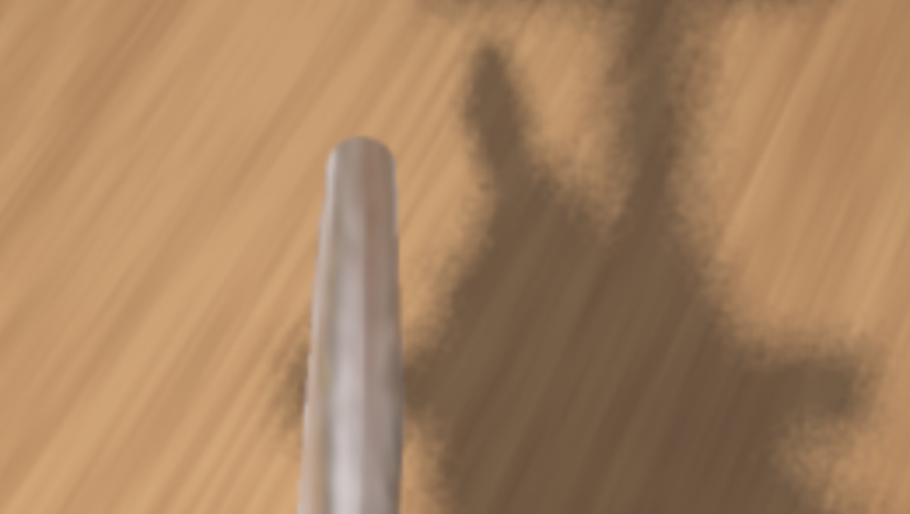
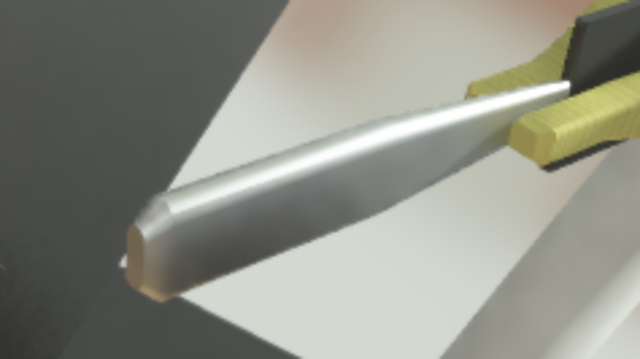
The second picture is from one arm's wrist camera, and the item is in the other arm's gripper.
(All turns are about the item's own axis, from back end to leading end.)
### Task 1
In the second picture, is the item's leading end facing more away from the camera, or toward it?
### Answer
Toward
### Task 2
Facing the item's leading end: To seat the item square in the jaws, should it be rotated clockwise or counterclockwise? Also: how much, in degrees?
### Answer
Clockwise, 7 degrees
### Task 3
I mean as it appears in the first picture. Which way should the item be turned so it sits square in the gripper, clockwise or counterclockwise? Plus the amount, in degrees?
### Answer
Counterclockwise, 7 degrees
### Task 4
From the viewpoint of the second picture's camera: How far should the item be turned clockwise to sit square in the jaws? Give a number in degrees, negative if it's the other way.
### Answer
7
